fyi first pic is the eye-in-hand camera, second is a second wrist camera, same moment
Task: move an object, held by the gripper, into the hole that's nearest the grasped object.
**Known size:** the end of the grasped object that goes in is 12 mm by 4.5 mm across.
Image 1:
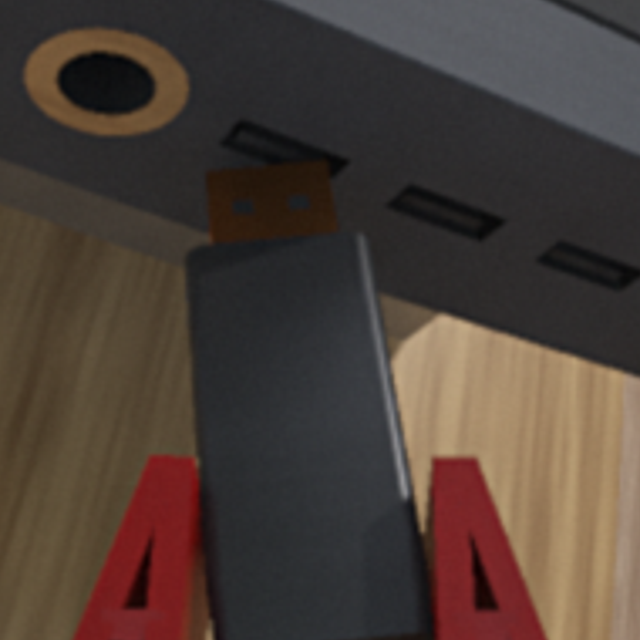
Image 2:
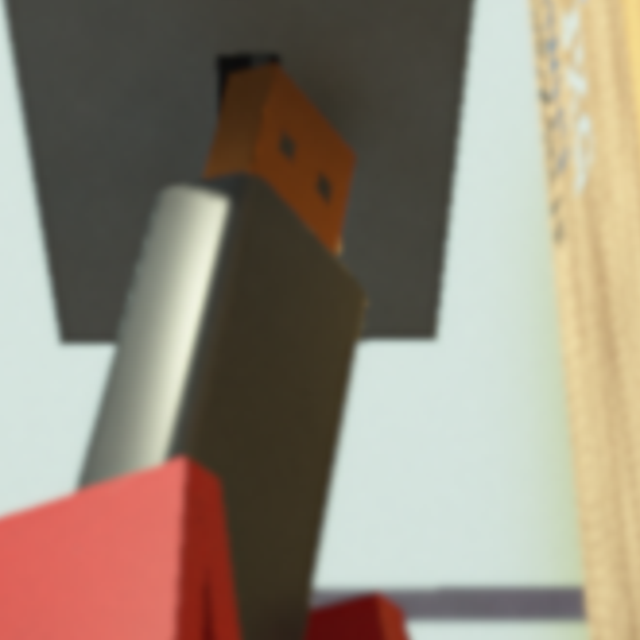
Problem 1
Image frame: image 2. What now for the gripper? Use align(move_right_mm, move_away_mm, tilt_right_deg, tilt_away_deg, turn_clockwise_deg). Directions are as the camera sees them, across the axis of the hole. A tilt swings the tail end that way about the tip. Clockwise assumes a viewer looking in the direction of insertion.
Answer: align(-3.5, 0.0, 12, 1, 32)
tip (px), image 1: x=267, y=180
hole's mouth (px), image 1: x=284, y=152
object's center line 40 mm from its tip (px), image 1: x=308, y=521
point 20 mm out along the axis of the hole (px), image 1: x=279, y=330
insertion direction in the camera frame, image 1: [0.00, -0.74, 0.68]
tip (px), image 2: x=294, y=114
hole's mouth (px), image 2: x=249, y=103
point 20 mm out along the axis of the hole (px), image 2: x=251, y=328
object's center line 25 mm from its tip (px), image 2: x=228, y=398
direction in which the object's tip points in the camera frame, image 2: [0.20, -0.72, 0.67]
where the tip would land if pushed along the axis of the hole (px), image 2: x=293, y=102
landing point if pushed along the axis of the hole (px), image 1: x=267, y=171

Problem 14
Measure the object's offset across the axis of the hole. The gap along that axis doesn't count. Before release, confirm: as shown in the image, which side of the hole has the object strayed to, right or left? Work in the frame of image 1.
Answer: Left

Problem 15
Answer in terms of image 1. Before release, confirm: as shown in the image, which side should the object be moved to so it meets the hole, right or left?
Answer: Right
